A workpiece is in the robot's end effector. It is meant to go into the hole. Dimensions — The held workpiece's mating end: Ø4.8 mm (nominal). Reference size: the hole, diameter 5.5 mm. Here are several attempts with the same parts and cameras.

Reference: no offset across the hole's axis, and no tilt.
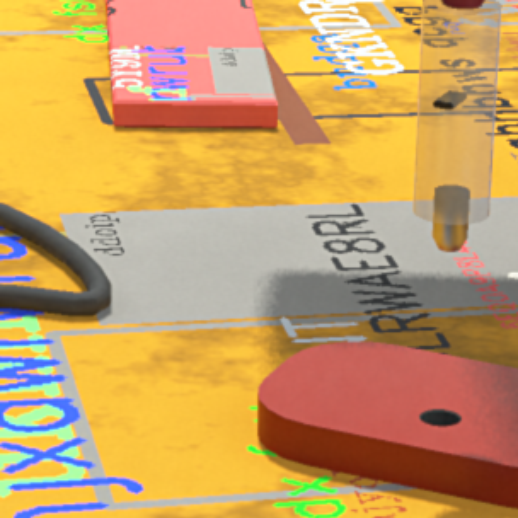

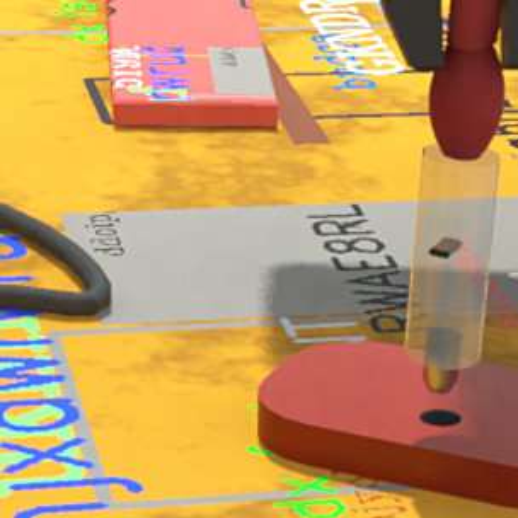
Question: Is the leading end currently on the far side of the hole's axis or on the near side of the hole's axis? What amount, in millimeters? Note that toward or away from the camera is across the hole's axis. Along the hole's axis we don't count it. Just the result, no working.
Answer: Near side, 5 mm
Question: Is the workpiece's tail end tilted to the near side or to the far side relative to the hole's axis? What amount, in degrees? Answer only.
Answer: Near side, 0.1°
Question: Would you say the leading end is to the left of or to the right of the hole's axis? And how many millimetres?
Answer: 0 mm
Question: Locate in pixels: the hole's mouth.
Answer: (440, 417)
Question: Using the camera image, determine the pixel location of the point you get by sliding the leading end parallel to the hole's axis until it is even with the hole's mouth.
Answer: (436, 430)
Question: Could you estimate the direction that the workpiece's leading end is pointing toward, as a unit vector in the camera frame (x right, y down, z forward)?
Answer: [-0.10, 0.91, 0.40]
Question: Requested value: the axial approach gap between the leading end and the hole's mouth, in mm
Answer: 6 mm

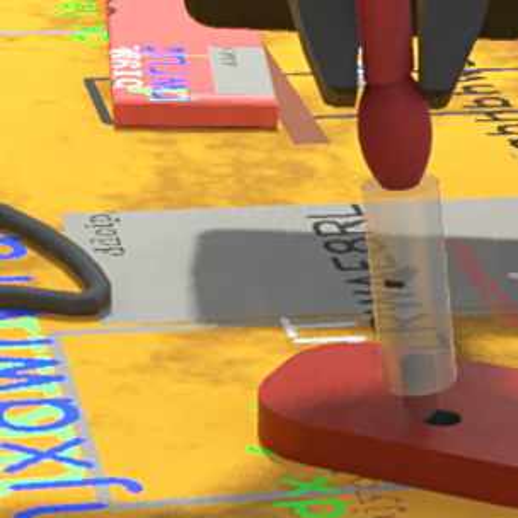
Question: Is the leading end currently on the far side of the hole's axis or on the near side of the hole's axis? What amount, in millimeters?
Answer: Near side, 1 mm
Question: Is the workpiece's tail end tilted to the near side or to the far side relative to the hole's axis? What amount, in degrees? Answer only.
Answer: Near side, 0.7°
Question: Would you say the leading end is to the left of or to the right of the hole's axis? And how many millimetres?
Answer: Left, 3 mm
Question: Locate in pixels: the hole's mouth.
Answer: (440, 417)
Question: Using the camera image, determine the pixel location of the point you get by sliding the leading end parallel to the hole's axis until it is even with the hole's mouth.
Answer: (422, 419)
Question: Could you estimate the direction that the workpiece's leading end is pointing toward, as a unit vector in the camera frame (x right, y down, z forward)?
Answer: [0.07, 0.91, 0.42]
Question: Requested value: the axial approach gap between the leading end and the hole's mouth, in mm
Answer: 1 mm

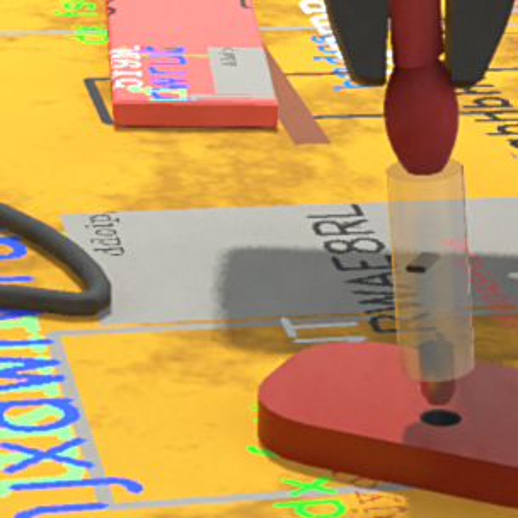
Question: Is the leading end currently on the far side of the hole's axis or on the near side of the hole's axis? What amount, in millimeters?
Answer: Near side, 1 mm
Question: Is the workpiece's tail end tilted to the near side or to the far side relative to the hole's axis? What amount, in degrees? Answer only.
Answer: Near side, 0.7°
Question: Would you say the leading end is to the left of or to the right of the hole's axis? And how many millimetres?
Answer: 0 mm
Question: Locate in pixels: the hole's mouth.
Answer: (440, 417)
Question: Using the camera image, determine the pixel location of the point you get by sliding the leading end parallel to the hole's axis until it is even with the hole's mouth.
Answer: (437, 421)
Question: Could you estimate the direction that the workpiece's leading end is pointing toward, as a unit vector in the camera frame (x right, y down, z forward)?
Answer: [0.04, 0.91, 0.42]
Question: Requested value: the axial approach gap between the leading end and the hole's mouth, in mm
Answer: 3 mm

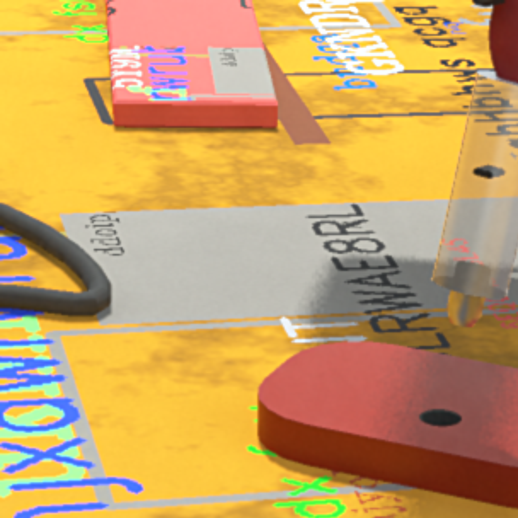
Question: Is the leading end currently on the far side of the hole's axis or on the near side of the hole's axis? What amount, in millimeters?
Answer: Near side, 3 mm
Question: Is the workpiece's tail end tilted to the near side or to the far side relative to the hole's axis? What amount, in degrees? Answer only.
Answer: Far side, 9.5°
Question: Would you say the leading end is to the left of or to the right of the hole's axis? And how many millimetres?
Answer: Right, 2 mm
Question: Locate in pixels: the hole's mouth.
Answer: (440, 417)
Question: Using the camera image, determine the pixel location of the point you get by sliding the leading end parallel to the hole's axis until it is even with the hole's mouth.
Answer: (455, 428)
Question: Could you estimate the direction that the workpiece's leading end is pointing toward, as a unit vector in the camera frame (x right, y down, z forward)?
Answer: [-0.22, 0.95, 0.24]
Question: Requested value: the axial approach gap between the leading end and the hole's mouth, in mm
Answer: 16 mm

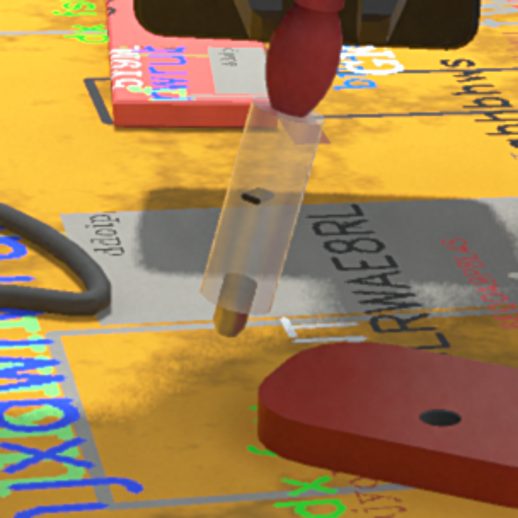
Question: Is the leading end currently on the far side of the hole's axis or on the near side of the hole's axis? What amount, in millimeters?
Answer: Far side, 14 mm
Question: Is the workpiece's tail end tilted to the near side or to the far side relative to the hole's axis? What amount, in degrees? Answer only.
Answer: Far side, 2.7°
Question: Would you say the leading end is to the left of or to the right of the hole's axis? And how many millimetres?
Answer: Left, 30 mm
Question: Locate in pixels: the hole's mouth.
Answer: (440, 417)
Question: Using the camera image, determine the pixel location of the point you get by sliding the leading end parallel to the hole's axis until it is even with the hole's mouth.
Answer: (225, 370)
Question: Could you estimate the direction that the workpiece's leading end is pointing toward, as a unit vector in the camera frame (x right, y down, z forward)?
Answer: [-0.29, 0.90, 0.33]
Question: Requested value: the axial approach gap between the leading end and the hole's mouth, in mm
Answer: 6 mm

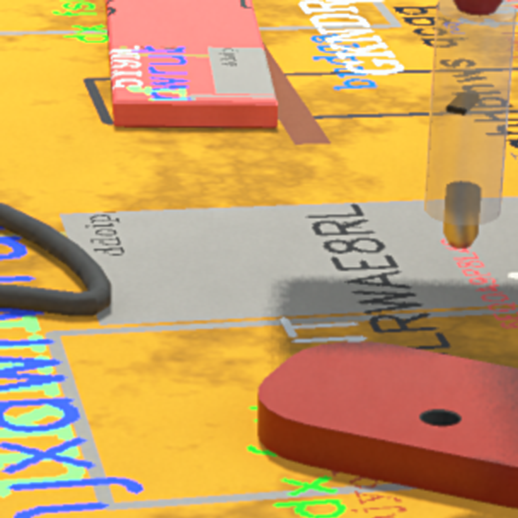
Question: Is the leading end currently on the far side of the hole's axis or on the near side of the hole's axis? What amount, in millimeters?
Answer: 0 mm
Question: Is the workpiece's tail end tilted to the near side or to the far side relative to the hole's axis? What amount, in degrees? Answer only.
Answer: Near side, 5.9°
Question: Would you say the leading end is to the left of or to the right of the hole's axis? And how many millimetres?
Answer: Right, 1 mm
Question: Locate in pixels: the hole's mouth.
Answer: (440, 417)
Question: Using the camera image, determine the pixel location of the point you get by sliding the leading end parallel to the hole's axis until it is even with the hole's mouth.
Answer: (450, 417)
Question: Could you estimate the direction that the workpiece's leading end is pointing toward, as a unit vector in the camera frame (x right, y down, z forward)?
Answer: [-0.08, 0.87, 0.49]
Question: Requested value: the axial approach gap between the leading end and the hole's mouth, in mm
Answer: 26 mm

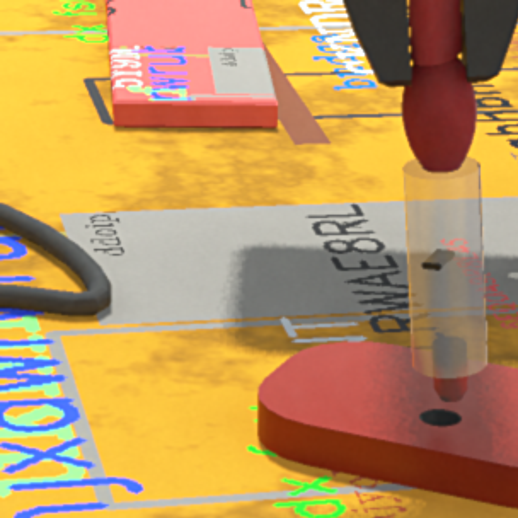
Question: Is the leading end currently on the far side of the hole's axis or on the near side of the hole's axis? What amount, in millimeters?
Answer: 0 mm
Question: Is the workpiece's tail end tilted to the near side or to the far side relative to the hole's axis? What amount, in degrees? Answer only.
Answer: Near side, 0.9°
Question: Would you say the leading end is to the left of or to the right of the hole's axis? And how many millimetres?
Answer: Right, 1 mm
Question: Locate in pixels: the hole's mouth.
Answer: (440, 417)
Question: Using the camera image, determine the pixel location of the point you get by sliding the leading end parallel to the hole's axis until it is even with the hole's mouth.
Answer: (450, 417)
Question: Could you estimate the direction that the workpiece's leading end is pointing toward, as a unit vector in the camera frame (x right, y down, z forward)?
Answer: [0.02, 0.91, 0.42]
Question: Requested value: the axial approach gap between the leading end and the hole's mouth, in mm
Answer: 3 mm
